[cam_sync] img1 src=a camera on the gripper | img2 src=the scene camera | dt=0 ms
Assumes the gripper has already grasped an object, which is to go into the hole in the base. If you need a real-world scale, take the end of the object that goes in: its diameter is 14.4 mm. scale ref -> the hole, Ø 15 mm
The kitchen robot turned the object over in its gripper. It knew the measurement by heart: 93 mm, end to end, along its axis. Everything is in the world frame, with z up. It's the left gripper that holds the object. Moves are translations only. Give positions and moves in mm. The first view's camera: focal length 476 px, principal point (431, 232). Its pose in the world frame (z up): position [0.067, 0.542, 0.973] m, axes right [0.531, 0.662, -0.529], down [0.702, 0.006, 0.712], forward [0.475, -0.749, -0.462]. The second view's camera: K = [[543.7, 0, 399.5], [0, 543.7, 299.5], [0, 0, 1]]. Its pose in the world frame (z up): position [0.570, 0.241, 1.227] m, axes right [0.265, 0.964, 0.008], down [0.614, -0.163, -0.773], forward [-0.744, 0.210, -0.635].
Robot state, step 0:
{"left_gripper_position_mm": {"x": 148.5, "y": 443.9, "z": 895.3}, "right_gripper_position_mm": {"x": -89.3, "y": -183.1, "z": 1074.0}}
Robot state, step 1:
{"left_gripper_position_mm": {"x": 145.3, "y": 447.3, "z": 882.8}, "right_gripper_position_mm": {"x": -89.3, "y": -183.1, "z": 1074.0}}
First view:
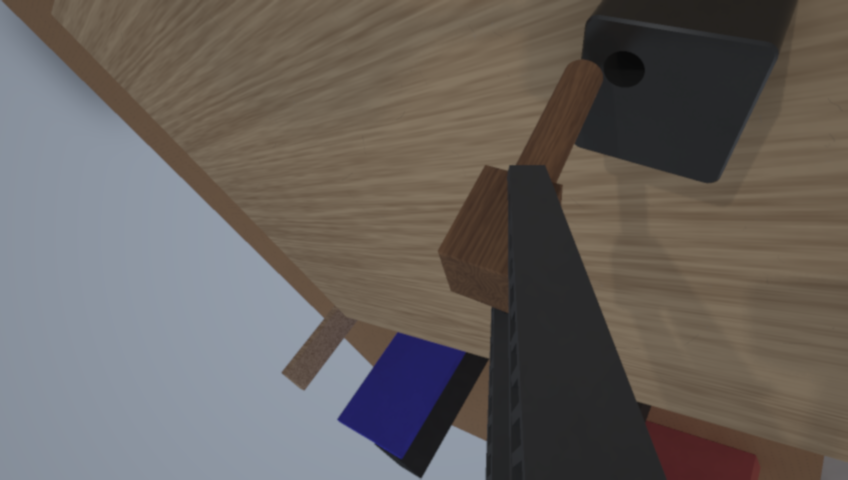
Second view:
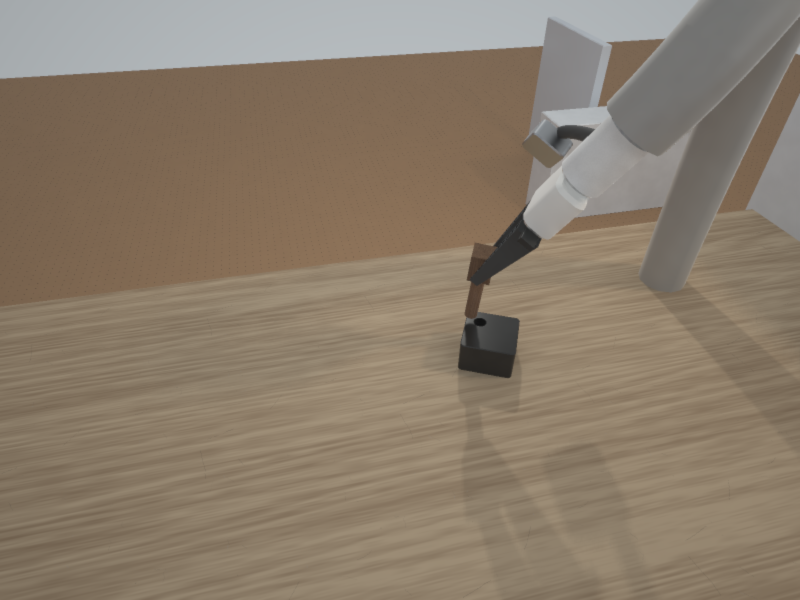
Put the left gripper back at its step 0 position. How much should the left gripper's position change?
{"x": 3.2, "y": -3.4, "z": 12.5}
